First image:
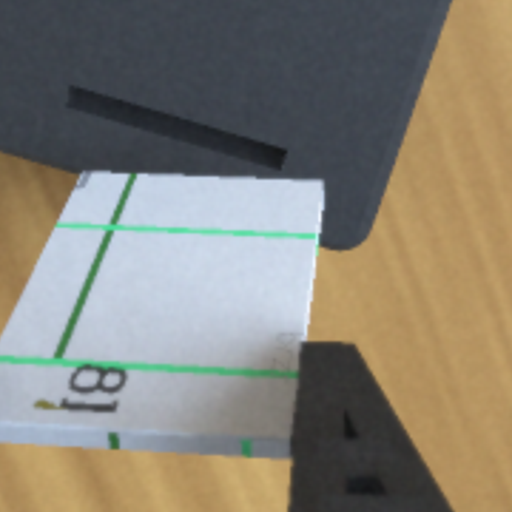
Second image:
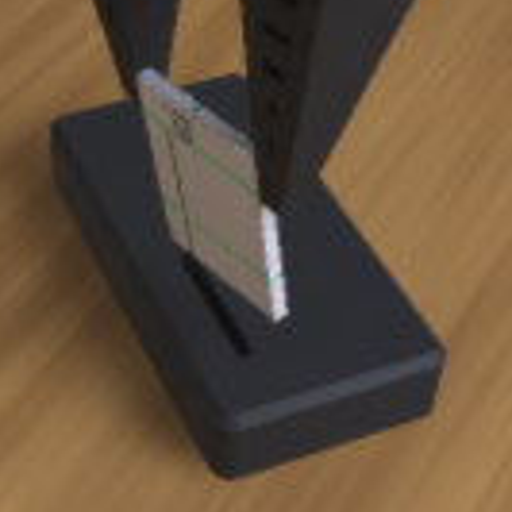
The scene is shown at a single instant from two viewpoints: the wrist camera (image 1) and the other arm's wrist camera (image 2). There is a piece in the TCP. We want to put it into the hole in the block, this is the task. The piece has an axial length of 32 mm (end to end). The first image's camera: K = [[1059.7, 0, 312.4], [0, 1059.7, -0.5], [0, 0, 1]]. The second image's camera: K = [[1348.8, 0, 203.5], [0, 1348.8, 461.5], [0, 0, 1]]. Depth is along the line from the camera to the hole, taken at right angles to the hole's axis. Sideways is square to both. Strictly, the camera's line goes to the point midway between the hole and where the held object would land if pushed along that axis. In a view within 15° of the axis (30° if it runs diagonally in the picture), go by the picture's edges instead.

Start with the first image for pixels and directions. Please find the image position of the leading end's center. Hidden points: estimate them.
[202, 184]
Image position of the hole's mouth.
[176, 128]
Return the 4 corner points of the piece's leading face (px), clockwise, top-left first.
[83, 170], [323, 179], [323, 197], [85, 188]
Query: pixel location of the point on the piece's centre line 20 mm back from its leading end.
[159, 324]
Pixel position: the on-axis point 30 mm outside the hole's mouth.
[112, 268]
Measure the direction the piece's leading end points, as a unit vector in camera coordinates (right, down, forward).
[0.08, -0.42, 0.90]
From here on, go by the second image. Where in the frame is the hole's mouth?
[214, 302]
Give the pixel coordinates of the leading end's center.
[227, 274]
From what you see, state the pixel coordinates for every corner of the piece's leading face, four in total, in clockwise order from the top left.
[171, 238], [182, 230], [286, 313], [275, 321]
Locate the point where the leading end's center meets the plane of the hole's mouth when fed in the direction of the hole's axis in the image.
[225, 323]
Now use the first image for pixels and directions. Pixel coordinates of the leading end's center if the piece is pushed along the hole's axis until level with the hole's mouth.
[216, 142]
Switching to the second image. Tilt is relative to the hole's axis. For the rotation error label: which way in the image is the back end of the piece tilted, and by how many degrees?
Left, 8°
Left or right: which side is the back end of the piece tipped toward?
Left
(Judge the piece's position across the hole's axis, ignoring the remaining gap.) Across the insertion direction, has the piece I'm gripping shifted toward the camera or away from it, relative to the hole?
It has shifted toward the camera.
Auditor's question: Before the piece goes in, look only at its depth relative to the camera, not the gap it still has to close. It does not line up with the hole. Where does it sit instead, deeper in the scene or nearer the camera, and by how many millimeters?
Nearer the camera, 4.3 mm
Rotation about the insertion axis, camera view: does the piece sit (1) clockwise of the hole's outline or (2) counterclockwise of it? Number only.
2
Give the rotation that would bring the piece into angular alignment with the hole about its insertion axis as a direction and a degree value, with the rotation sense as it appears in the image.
clockwise 17 deg
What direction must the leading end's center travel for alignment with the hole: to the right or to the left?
left
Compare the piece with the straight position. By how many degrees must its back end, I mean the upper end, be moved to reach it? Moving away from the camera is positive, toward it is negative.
+5°
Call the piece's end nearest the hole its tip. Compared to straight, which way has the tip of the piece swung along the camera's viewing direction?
Away from the camera
